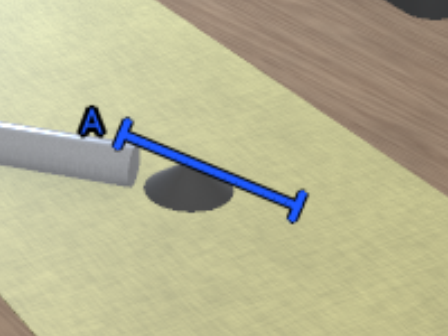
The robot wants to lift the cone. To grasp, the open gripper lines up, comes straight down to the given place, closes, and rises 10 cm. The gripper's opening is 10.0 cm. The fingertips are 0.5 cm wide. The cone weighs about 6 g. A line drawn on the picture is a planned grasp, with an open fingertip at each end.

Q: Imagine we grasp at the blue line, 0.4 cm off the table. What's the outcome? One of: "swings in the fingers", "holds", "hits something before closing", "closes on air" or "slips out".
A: slips out
